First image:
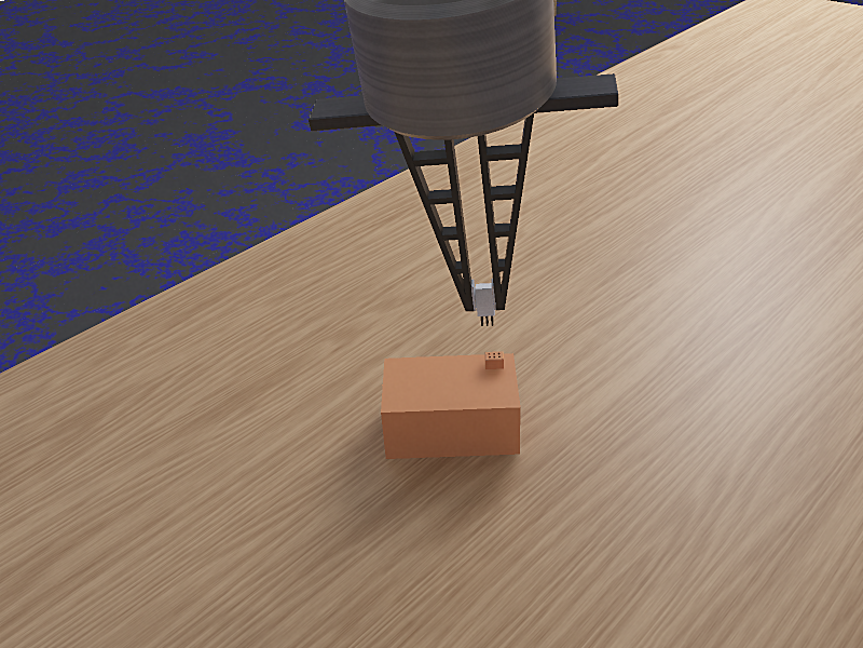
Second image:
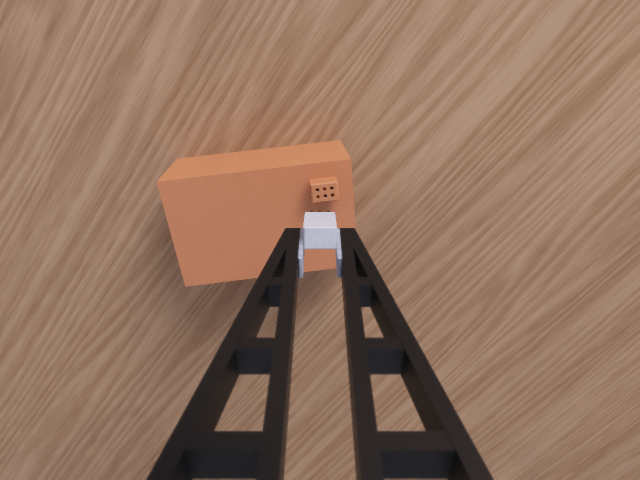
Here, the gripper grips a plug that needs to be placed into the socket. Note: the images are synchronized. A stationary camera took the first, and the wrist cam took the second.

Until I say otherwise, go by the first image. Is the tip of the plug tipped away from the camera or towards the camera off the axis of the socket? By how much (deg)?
Towards, 7 degrees
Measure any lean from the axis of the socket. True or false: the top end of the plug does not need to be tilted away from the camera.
True
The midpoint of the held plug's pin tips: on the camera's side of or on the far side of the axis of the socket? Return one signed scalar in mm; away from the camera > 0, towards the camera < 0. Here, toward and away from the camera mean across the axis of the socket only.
-0.4
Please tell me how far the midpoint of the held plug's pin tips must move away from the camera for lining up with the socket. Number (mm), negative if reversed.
+0.4
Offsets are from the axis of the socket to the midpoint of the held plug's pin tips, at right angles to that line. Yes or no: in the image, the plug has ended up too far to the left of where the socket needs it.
Yes
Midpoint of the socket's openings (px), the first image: (494, 355)
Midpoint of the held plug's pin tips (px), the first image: (487, 324)
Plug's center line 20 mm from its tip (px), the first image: (484, 288)
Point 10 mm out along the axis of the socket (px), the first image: (494, 339)
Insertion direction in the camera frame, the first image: [0.05, 0.81, 0.59]
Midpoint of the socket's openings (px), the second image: (324, 192)
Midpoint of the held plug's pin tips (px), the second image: (320, 216)
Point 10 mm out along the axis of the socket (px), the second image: (327, 202)
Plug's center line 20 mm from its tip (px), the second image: (320, 236)
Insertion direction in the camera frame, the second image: [-0.08, -0.42, 0.90]
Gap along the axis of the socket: 20.1 mm
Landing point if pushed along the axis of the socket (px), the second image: (315, 194)
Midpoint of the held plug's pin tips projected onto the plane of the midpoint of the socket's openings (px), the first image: (487, 355)
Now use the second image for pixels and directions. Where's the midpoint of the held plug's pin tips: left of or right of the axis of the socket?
Left
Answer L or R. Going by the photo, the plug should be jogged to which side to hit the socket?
R
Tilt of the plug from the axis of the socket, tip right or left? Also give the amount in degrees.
Right, 3 degrees
